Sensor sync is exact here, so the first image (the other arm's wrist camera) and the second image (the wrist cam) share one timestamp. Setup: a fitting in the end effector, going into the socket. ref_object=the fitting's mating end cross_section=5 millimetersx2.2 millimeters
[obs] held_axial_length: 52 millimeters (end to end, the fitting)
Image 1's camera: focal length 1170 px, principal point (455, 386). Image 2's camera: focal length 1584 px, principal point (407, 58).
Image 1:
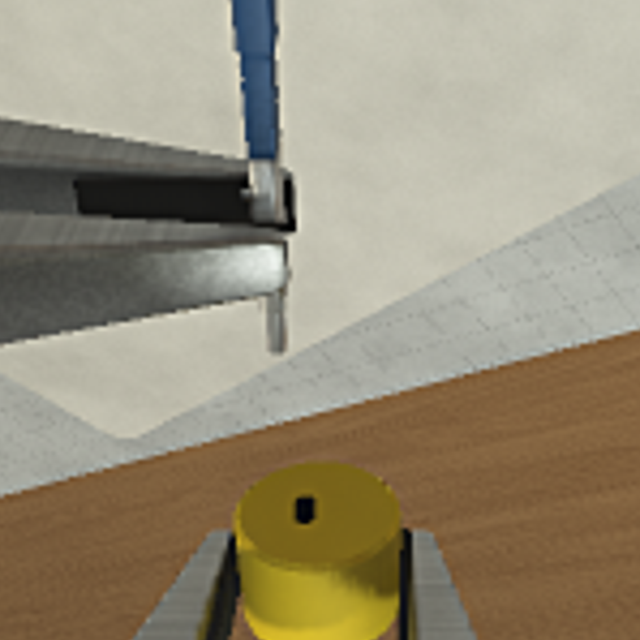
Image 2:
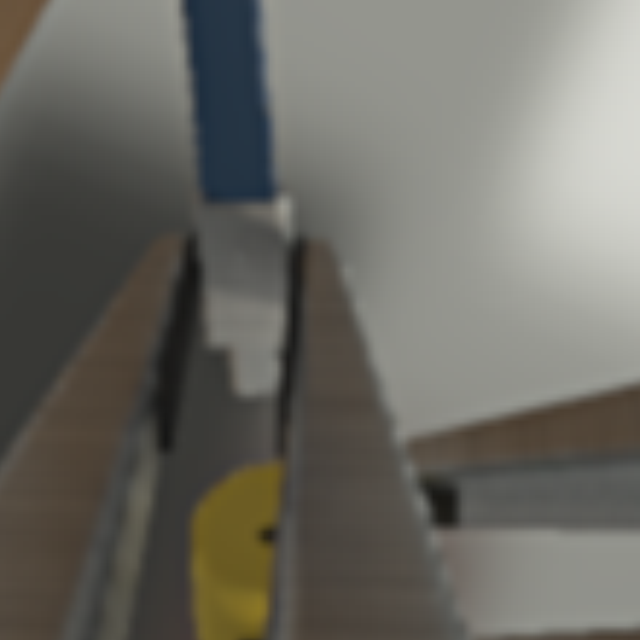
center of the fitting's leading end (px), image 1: (278, 344)
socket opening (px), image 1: (305, 509)
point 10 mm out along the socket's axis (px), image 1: (301, 449)
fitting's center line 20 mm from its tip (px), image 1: (267, 190)
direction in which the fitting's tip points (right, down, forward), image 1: [-0.02, 0.84, 0.54]
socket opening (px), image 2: (282, 535)
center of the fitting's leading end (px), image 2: (256, 387)
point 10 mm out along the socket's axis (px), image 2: (280, 472)
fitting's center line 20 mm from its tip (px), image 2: (243, 236)
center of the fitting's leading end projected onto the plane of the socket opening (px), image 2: (262, 549)
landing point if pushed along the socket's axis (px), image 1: (289, 499)
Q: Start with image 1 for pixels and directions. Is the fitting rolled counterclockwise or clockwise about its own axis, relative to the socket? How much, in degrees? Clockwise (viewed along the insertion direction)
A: Hard to tell from this view: probably between 26° clockwise and 6° counterclockwise. I'd look again from closer, or from another side.
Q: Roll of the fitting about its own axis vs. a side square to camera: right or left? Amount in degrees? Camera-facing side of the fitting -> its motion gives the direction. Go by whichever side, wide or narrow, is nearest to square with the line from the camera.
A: Can't tell exactly from this view: somewhere between 24° left and 16° right. A closer look or another angle would help.
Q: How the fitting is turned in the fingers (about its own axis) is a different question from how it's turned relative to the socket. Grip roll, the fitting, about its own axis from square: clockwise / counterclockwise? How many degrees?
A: Can't tell exactly from this view: probably between 6° clockwise and 26° counterclockwise. A closer look or another angle would help.
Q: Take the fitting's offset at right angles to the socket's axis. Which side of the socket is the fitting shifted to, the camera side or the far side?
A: The far side, 2.3 mm.
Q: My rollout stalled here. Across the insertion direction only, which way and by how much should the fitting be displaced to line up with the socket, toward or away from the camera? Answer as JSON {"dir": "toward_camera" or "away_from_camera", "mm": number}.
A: {"dir": "toward_camera", "mm": 2.3}
